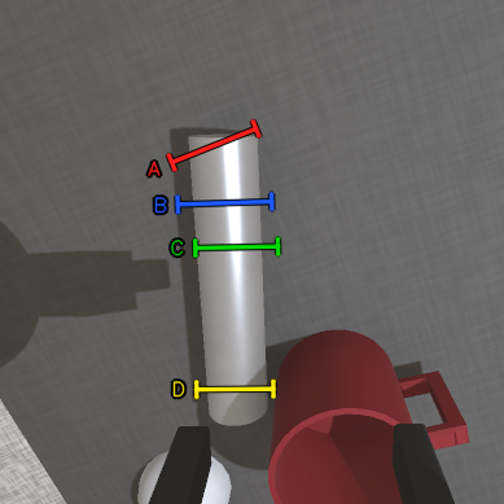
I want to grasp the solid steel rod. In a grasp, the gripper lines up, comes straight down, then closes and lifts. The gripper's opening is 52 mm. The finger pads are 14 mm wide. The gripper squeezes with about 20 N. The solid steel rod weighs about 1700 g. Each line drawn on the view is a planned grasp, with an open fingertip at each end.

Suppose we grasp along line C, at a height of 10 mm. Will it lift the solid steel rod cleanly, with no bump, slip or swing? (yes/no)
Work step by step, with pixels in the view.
Open fingertips: (195, 248) and (277, 246)
Way in: clear.
The fingers overlap it by 29 mm from their tips.
Width at the pads: 39 mm
Once gripped, the pads press on it head-on.
Weight: about 1700 g
Center of mass: (231, 282), 20 mm horizontally from the middle of where it's gripped
That's more twist than the pads can resist.
Answer: no
